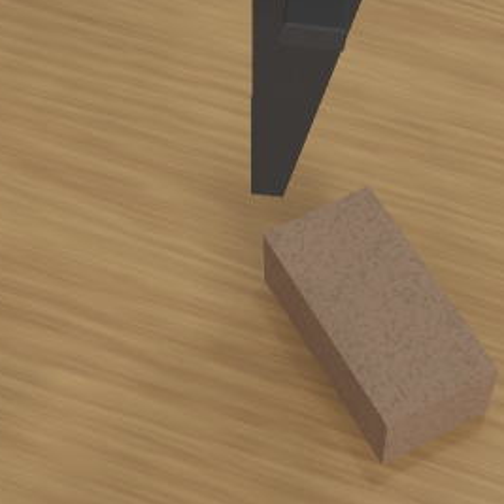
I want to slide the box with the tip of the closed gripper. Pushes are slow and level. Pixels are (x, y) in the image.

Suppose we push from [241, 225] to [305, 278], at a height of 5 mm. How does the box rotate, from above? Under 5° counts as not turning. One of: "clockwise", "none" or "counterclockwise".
none

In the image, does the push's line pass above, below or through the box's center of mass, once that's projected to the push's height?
Through it

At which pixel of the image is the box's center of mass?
[375, 322]

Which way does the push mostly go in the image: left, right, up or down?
right
